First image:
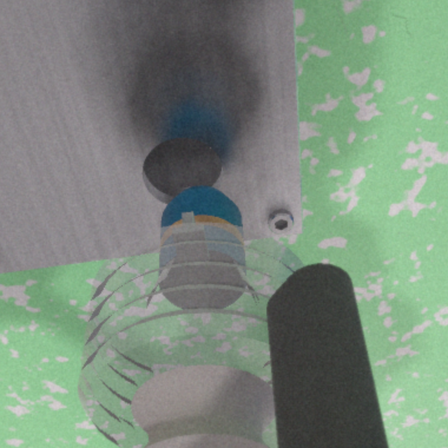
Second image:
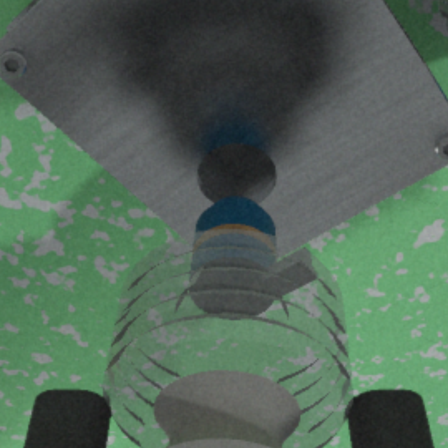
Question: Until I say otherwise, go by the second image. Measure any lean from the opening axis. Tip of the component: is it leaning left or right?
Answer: Right.

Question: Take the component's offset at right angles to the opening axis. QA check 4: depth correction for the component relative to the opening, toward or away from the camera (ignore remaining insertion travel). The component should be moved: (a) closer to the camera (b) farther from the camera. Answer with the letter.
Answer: a

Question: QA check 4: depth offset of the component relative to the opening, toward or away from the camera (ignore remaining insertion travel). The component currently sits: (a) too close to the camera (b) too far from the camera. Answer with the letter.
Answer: b

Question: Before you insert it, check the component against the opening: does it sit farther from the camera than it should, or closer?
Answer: Farther
